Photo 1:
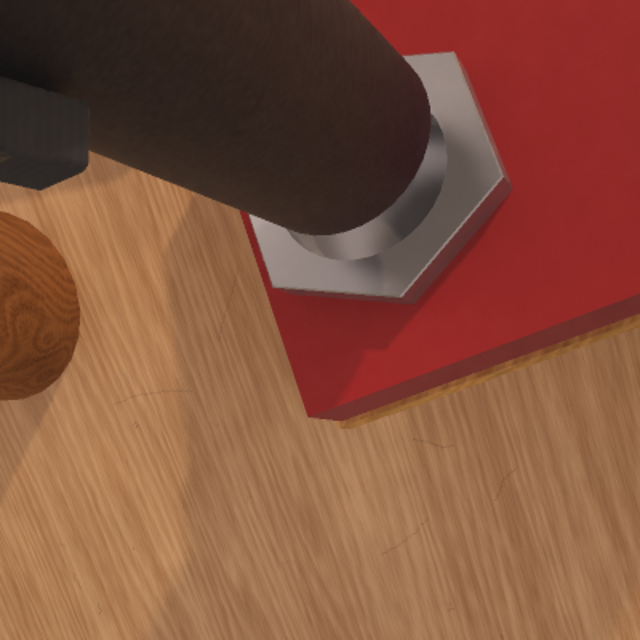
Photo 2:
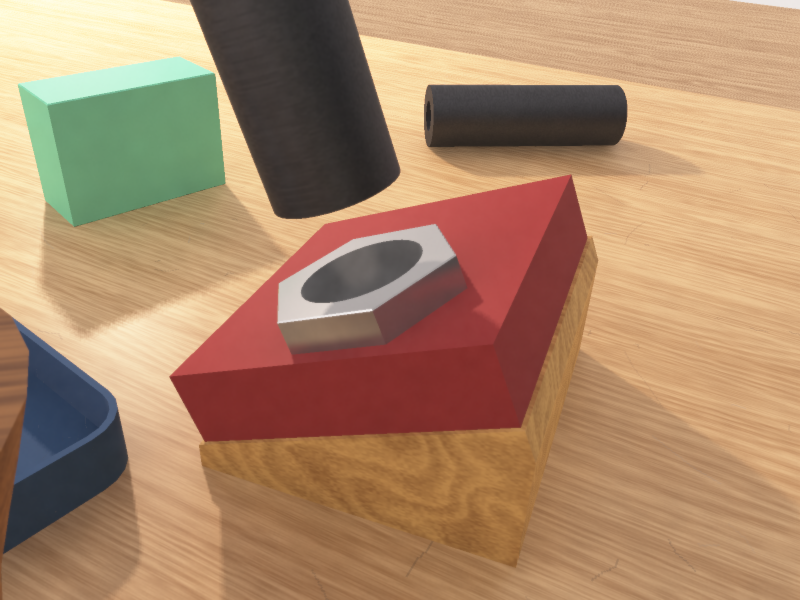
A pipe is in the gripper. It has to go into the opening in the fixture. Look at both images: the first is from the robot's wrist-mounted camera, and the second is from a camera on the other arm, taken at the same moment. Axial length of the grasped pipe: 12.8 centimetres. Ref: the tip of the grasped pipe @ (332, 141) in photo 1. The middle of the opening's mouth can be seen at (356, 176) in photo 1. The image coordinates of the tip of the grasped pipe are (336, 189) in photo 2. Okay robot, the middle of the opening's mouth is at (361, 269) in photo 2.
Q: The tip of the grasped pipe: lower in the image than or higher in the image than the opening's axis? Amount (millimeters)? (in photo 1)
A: 0.3 mm higher
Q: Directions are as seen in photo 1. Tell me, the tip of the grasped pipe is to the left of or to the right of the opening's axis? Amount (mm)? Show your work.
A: Tip at (332, 141), opening at (356, 176)
Gap along the axis ≈ 25.8 mm
Pushed straight in, it lands at (369, 172)
Its miss has a component of 12.7 px to the right
Scale that way ≈ 4.37 px/mm
Offset = 12.7 / 4.37 = 2.9 mm
Answer: 2.9 mm right
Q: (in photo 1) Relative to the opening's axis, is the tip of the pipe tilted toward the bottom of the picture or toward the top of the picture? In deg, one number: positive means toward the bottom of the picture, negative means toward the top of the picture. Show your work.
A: Tip at (332, 141)
50 mm back along its center line: (232, 75)
If it were straight, that would be at (233, 58)
The difference has a component of 16.7 px toward the bottom of the picture
At about 5.83 px/mm, that's 16.7 / 5.83 = 2.9 mm
Its back end leans asin(2.9 / 50) = 3° that way, so its tip points toward the top of the picture
Answer: -3
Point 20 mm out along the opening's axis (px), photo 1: (328, 153)
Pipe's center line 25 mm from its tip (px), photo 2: (308, 108)
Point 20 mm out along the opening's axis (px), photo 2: (338, 211)
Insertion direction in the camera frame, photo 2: [0.33, 0.86, 0.40]
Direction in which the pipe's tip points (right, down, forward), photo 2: [0.29, 0.85, 0.44]
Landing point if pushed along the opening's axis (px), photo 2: (366, 265)
